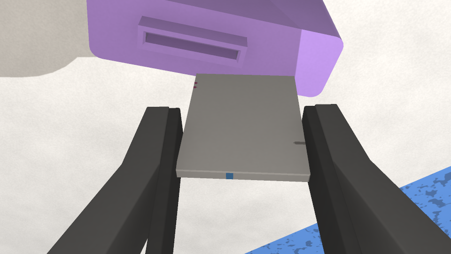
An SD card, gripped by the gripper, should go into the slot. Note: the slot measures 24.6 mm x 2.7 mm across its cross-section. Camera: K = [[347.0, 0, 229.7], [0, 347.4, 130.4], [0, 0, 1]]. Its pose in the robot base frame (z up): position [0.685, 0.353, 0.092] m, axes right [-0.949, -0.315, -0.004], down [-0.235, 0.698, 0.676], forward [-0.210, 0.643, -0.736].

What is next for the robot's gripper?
Tilt the SD card's tail end 3 deg right, pivoting on its leading end. Turn it 12 deg clockwise, as seen from its tail end. Shift the SD card 14 mm left and 1 mm toward the camera. Then guide it straight in.

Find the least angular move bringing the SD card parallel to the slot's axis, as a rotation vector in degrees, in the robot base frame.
[0, -3, 0]

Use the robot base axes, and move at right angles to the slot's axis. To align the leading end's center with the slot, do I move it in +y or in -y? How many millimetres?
+y, 2 mm

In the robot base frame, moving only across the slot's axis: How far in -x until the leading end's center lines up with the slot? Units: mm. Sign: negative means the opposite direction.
-14

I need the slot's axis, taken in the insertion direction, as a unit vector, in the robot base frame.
[0.00, 0.00, -1.00]

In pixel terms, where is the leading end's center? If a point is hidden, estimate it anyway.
(245, 77)

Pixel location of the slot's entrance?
(192, 47)

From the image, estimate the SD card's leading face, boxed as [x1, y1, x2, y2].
[196, 73, 294, 82]

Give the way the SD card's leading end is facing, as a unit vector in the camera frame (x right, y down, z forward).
[0.05, -0.66, 0.75]

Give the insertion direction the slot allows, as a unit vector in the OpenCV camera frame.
[0.00, -0.68, 0.74]

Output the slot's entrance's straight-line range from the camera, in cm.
9.5 cm

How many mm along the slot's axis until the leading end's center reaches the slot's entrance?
11 mm

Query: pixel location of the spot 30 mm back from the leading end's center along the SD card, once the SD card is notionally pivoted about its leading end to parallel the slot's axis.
(249, 170)

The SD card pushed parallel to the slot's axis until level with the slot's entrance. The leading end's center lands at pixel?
(243, 55)
